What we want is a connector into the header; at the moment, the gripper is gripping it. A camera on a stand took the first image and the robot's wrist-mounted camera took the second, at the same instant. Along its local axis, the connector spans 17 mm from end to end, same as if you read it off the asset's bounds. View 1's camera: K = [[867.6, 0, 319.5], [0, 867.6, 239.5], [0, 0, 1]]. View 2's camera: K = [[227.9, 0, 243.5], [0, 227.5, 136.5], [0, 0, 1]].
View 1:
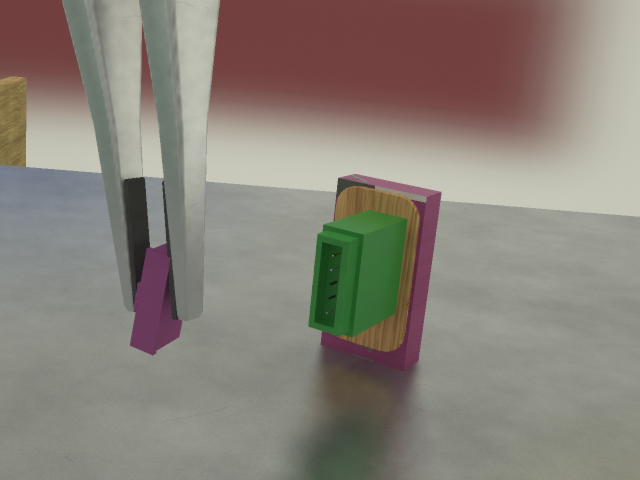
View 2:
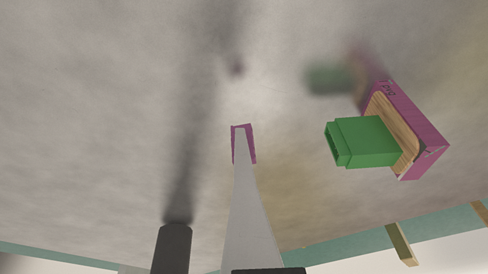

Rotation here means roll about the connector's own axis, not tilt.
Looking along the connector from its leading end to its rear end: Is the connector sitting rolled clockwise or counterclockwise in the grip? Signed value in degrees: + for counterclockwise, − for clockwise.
19

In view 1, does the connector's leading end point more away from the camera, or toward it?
Away

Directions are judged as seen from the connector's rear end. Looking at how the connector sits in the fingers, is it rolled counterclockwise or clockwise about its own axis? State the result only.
Clockwise
